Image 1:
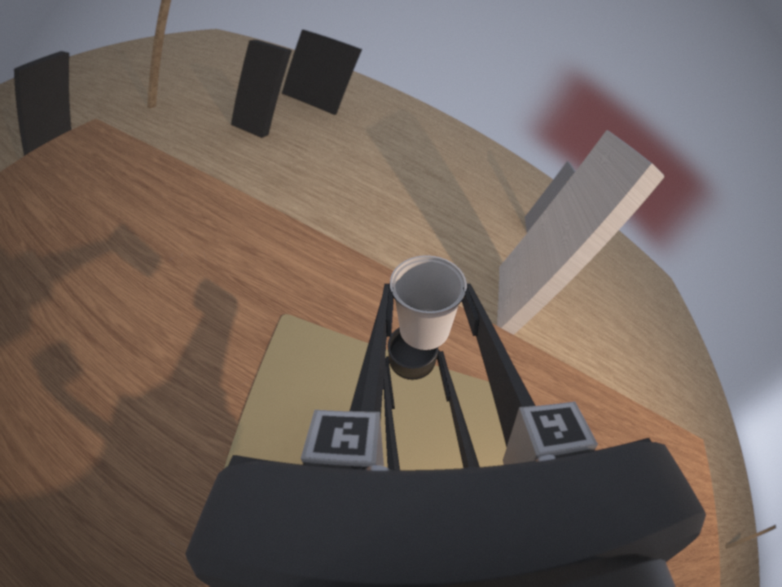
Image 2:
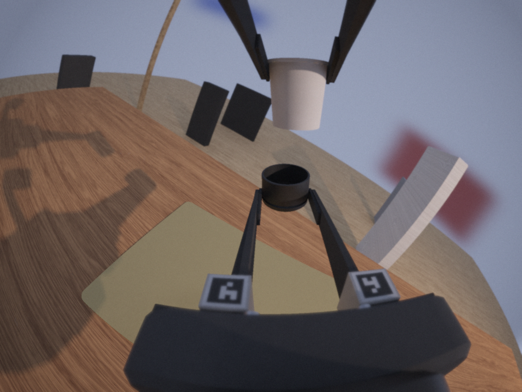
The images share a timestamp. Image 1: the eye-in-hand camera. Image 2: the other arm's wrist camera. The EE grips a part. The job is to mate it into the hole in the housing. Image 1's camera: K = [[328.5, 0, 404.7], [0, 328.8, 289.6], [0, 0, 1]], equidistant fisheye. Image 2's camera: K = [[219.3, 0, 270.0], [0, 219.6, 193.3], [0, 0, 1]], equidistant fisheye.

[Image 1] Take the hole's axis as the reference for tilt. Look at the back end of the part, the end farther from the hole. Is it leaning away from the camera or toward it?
Away
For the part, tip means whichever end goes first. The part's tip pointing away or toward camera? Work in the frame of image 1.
toward
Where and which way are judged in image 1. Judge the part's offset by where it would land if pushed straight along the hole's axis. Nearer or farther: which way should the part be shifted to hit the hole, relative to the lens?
Farther
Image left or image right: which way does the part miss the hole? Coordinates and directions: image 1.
Image right
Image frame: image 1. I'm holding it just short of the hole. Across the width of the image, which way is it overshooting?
To the right.
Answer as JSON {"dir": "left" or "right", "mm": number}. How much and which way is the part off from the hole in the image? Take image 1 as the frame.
{"dir": "right", "mm": 6.9}
